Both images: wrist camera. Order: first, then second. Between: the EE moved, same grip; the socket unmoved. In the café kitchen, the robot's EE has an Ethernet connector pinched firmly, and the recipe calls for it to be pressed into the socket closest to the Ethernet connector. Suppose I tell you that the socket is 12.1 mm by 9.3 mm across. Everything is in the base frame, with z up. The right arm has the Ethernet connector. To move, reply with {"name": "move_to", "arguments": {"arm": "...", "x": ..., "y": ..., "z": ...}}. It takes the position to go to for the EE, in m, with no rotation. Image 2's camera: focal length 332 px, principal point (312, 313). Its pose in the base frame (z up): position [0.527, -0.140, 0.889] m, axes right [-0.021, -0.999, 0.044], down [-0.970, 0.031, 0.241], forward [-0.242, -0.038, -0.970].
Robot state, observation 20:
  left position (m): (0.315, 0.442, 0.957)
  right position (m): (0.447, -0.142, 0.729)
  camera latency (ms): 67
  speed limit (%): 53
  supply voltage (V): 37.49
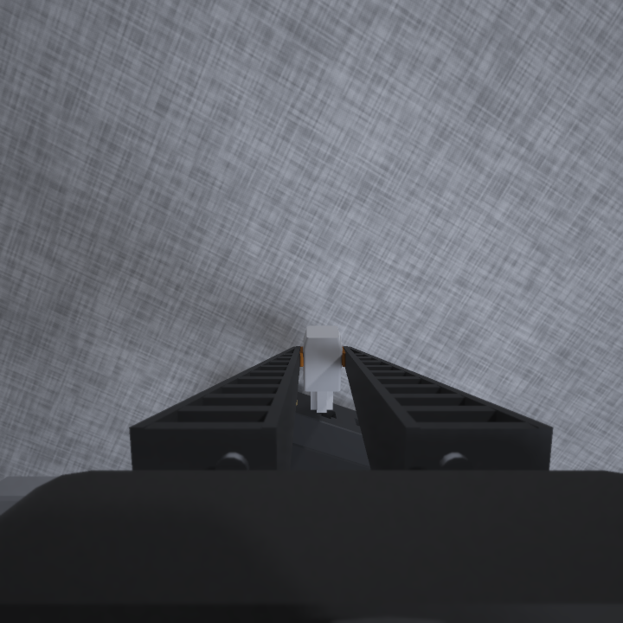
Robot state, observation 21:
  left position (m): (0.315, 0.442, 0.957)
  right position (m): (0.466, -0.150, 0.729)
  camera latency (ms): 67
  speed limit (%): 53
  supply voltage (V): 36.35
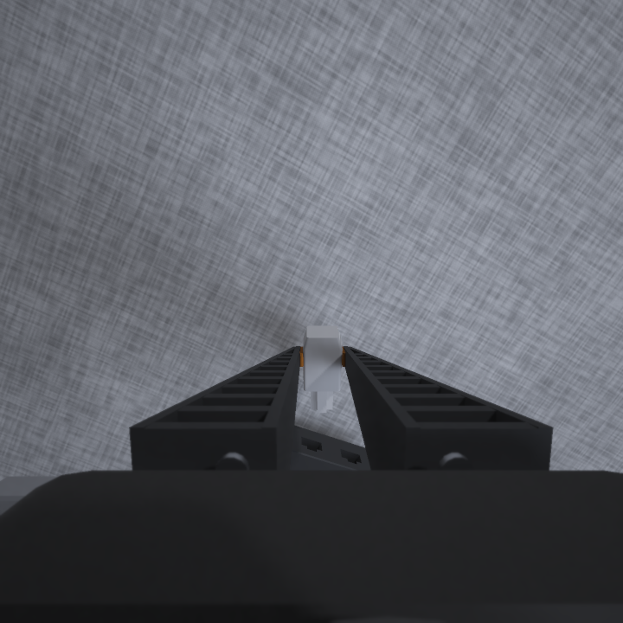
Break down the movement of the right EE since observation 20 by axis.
(0.019, -0.008, 0.000)
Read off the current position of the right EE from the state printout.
(0.466, -0.150, 0.729)
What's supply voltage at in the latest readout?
36.35 V
